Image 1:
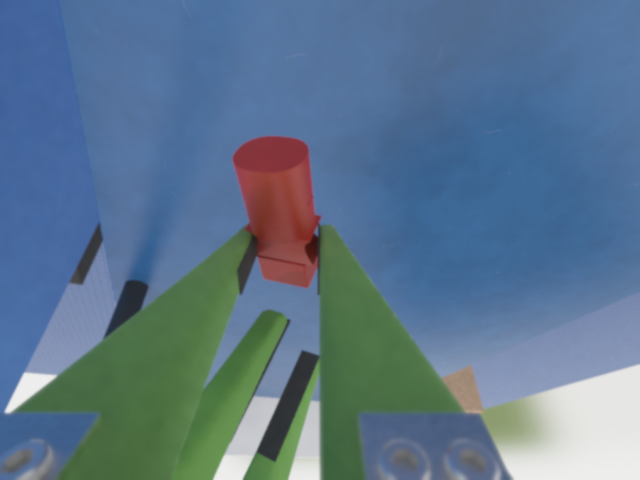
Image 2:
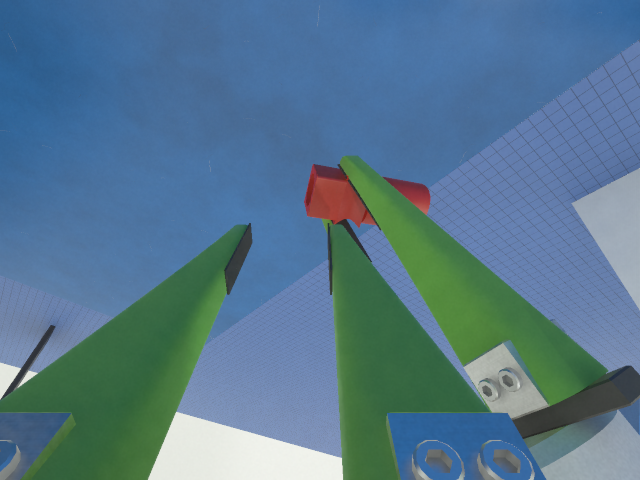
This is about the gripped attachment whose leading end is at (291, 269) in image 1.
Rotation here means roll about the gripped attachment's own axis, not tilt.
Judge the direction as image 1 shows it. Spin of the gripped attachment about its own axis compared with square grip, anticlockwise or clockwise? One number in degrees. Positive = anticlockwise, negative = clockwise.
-17.3

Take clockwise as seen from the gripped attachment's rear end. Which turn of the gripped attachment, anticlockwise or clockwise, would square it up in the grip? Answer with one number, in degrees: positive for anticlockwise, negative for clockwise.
17.3

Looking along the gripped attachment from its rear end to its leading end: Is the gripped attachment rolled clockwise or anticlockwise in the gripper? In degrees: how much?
clockwise, 17.3°
